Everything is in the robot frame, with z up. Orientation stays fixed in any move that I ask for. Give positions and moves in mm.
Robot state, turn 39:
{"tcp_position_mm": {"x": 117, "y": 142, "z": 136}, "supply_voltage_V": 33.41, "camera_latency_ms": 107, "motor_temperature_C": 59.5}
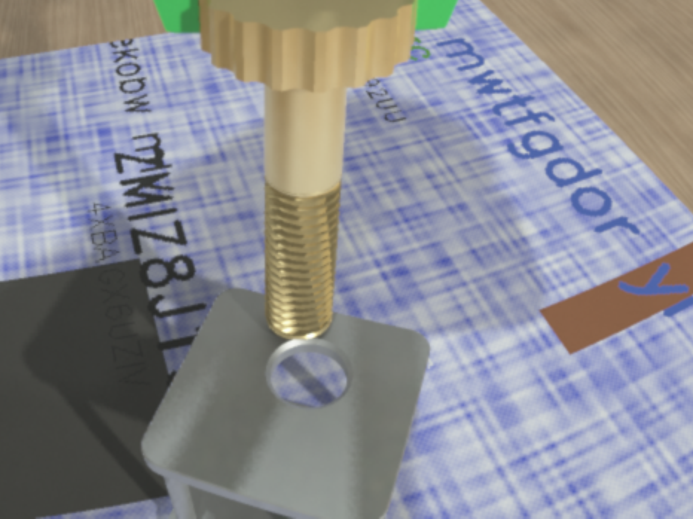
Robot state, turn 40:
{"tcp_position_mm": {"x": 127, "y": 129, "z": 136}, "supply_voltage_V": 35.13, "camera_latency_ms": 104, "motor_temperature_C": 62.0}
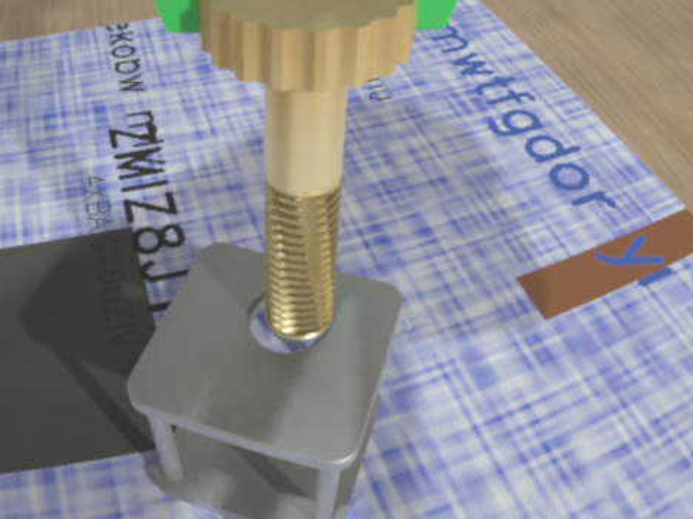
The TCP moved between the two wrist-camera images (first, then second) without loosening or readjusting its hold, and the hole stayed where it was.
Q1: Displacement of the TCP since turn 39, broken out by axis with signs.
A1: {"x": 10, "y": -13, "z": 0}

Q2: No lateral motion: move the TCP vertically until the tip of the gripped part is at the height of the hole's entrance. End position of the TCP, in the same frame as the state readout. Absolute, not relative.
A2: {"x": 127, "y": 129, "z": 134}

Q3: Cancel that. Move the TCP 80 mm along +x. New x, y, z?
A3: {"x": 207, "y": 129, "z": 136}

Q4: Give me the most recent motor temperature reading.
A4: 62.0 C
